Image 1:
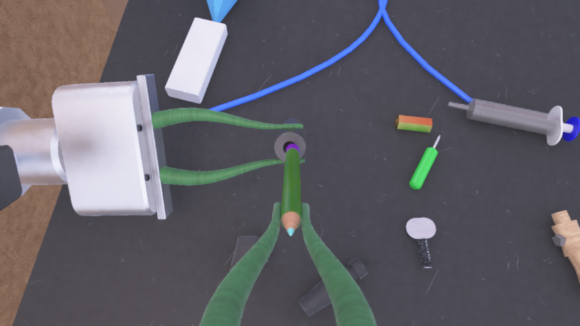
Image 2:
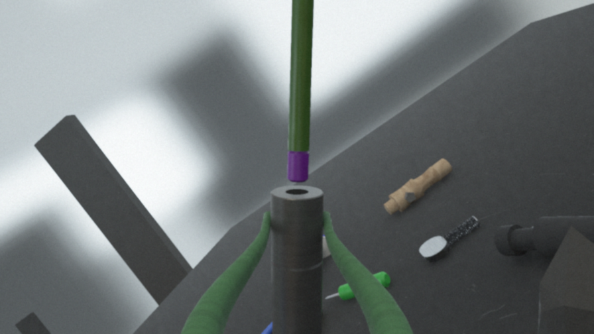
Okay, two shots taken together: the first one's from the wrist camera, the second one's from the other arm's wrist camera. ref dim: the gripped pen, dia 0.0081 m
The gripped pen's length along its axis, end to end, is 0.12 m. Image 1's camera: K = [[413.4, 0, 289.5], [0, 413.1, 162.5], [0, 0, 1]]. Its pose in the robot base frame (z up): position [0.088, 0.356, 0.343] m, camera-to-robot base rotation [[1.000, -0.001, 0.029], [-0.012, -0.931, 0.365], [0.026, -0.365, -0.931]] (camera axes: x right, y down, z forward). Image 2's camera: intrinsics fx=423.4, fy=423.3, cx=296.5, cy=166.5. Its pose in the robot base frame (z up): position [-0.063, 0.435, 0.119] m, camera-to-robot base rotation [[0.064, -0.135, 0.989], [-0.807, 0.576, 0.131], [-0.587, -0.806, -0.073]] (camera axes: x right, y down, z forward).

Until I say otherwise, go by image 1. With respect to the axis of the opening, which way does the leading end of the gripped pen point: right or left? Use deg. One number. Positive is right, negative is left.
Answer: -1
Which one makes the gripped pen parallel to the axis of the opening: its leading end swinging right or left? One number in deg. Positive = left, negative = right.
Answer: -1
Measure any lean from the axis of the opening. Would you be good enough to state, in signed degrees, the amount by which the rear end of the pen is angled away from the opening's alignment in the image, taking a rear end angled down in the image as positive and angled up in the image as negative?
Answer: +2°
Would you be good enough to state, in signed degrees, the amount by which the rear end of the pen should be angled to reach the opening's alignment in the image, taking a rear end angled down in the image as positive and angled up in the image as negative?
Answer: -2°
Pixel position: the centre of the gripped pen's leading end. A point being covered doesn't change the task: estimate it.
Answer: [292, 149]
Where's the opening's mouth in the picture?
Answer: [289, 148]
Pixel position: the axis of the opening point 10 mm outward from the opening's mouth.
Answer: [289, 151]
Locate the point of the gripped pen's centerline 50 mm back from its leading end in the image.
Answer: [292, 173]
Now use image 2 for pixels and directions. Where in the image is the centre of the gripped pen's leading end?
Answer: [297, 180]
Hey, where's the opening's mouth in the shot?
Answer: [296, 191]
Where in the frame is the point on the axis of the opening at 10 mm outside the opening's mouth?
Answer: [296, 166]
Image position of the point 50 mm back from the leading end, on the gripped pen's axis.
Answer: [301, 46]
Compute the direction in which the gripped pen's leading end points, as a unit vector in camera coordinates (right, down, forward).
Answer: [-0.03, 0.98, 0.18]
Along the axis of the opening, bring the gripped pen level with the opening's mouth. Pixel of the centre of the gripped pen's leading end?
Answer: [297, 190]
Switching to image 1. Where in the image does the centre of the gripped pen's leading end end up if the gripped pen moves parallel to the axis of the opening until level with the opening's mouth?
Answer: [292, 148]
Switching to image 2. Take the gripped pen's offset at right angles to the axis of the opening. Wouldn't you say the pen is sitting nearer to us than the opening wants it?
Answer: No
